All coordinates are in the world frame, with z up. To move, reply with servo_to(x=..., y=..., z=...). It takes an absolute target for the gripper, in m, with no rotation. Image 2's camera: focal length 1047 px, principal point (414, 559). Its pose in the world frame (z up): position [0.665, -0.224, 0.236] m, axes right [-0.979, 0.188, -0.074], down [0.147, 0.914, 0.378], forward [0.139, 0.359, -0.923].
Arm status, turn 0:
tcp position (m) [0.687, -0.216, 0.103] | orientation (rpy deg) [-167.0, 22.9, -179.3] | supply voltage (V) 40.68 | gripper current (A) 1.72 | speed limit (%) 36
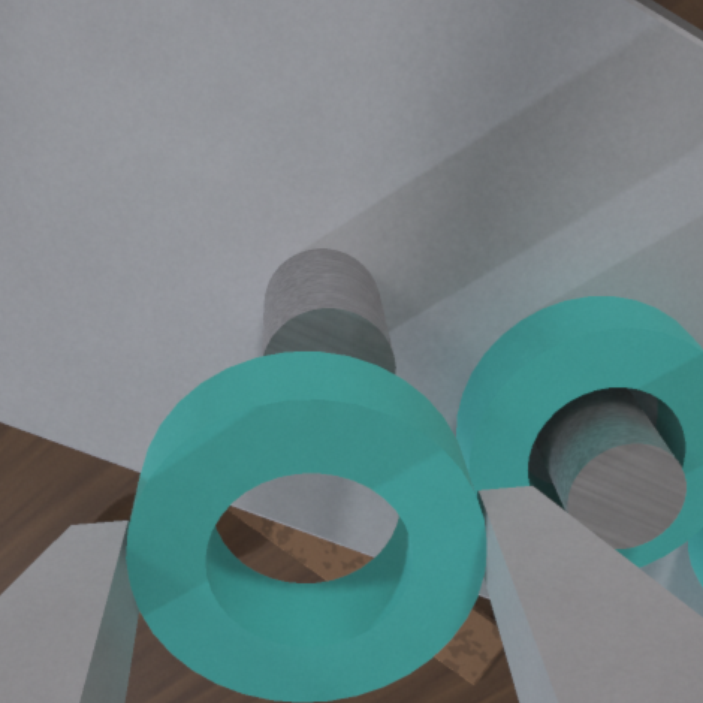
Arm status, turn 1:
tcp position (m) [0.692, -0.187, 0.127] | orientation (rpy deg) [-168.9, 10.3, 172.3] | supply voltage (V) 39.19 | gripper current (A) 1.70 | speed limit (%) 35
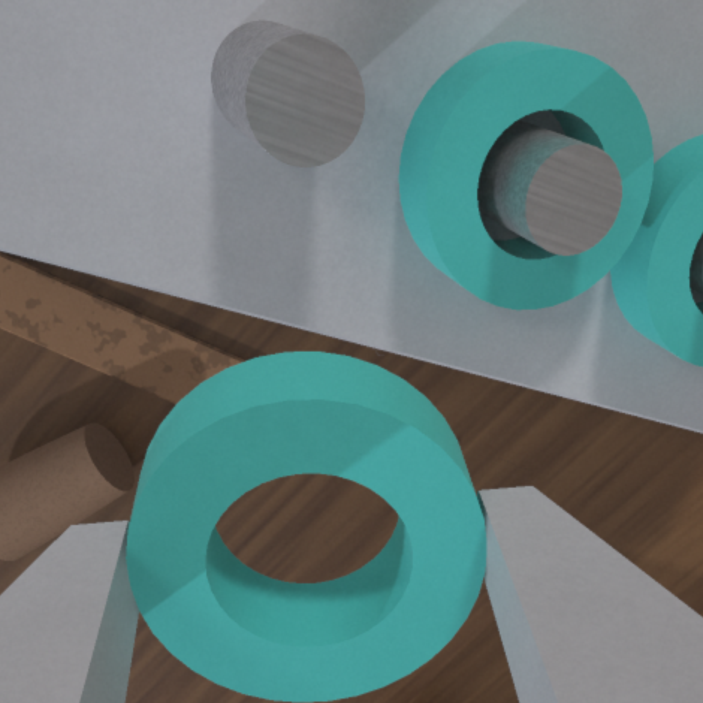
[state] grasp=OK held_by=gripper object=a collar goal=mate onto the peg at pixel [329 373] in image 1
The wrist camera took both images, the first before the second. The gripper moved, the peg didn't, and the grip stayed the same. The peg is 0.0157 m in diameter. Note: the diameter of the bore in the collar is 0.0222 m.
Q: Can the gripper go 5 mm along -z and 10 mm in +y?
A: servo_to(x=0.692, y=-0.177, z=0.122)

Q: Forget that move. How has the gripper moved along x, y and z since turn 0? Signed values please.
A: [0.005, 0.029, 0.024]
